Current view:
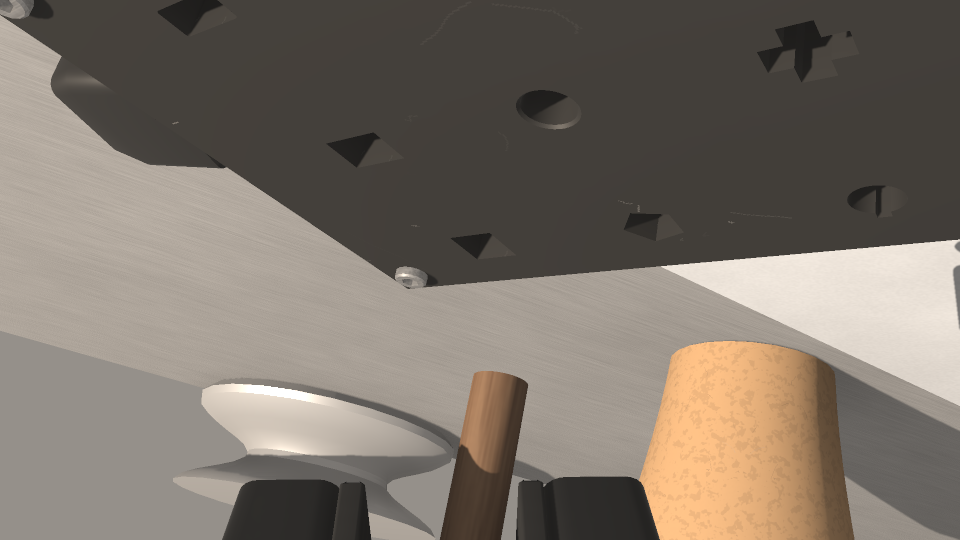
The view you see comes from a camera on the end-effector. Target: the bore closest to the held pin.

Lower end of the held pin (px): (500, 380)
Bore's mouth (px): (548, 110)
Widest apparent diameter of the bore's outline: 60 px
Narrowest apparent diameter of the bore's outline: 34 px
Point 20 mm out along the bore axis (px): (516, 269)
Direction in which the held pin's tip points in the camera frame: [0.19, -0.90, 0.39]
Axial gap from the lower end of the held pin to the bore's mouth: 32 mm
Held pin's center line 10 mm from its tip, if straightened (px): (481, 481)
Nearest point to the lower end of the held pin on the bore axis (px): (495, 379)
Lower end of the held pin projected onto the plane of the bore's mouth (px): (553, 111)
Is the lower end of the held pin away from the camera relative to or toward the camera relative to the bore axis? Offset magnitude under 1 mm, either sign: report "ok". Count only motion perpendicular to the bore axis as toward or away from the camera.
ok
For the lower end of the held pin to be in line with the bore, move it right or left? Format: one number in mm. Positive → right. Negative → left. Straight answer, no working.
-1
